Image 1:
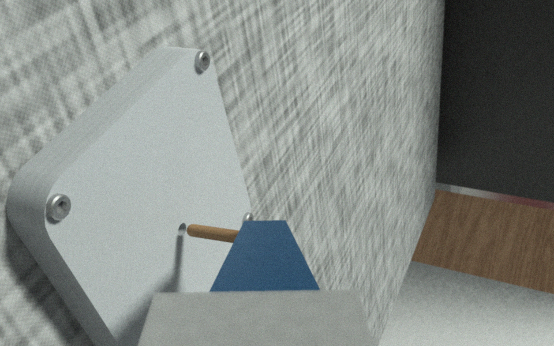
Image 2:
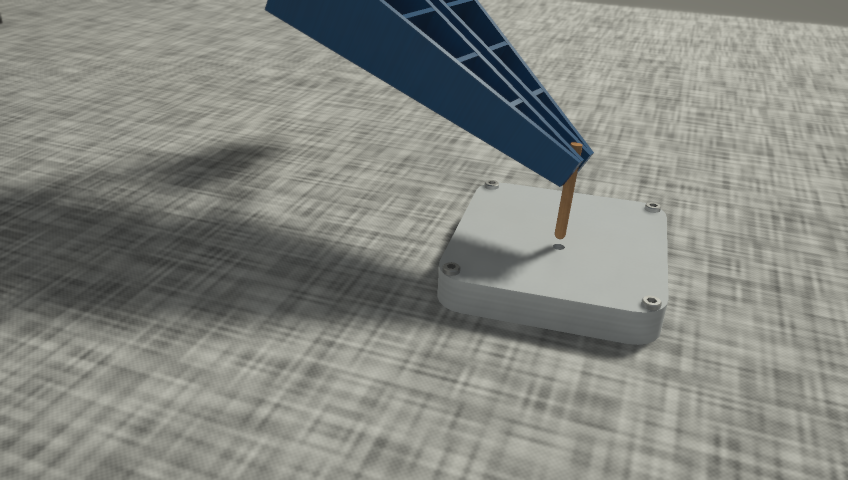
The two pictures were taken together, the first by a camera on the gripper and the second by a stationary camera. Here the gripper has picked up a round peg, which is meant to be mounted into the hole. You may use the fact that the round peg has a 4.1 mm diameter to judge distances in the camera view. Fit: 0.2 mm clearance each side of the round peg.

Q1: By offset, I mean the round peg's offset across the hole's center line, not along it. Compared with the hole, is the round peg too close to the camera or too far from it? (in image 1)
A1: Too close

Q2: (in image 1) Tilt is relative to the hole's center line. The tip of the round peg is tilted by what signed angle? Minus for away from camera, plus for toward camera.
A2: -3°

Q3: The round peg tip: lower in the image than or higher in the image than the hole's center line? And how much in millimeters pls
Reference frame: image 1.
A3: higher, 0.5 mm

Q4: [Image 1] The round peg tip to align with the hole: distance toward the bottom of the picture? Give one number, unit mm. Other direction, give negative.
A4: 0.5

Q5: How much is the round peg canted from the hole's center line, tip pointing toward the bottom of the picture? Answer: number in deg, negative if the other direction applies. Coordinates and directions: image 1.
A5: 5

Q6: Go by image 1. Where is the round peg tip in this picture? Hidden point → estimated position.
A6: (187, 229)

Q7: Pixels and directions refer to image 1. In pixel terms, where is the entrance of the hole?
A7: (182, 229)

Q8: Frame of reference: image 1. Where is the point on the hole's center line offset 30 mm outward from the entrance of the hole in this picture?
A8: (263, 250)

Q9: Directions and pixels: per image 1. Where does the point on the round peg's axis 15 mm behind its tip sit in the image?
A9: (227, 235)

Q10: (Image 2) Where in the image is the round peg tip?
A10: (559, 238)

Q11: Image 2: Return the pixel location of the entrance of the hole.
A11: (558, 246)

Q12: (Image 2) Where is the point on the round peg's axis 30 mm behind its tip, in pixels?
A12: (573, 161)

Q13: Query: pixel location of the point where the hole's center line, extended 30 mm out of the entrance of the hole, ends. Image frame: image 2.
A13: (568, 171)

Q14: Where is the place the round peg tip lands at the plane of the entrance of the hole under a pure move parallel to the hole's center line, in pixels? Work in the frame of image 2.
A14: (558, 245)

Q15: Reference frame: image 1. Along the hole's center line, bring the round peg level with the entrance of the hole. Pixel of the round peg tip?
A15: (180, 227)

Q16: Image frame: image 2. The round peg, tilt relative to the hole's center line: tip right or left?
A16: left

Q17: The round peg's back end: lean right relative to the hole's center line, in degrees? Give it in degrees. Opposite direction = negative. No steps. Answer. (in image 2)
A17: 3
